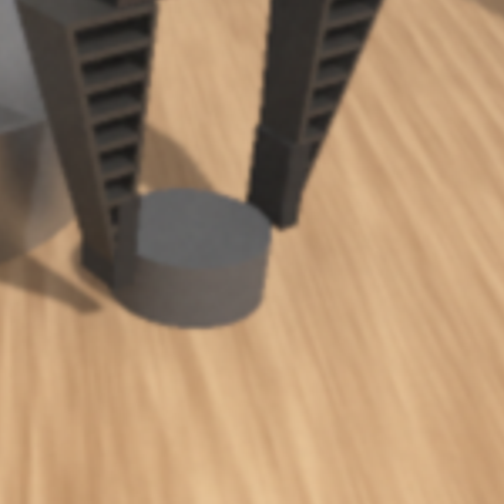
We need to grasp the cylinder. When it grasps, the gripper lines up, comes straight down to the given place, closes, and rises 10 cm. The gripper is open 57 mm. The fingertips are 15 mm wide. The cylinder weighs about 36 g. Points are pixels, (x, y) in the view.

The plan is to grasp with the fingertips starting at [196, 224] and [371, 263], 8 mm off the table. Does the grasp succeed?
No.
